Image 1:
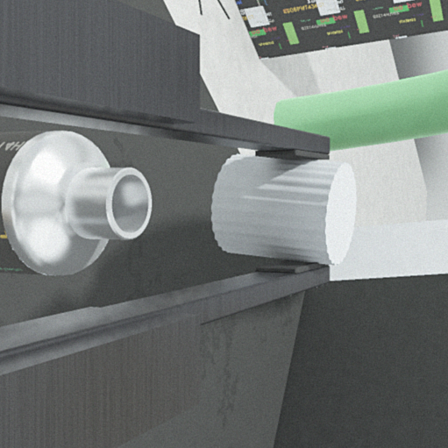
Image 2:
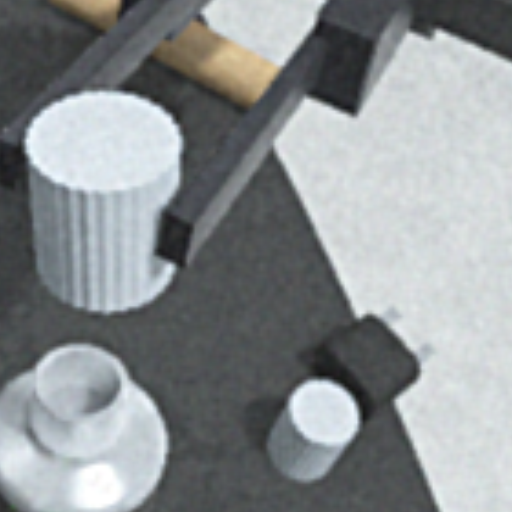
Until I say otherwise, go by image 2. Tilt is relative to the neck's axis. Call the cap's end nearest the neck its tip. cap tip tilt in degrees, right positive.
5
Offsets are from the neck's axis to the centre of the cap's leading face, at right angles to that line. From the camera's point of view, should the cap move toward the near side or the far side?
Toward the near side.
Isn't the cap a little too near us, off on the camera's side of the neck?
No
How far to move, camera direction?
3.7 mm toward the camera.
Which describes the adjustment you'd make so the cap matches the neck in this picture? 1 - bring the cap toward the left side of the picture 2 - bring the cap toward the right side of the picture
1
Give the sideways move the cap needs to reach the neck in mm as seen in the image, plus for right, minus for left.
-2.2 mm
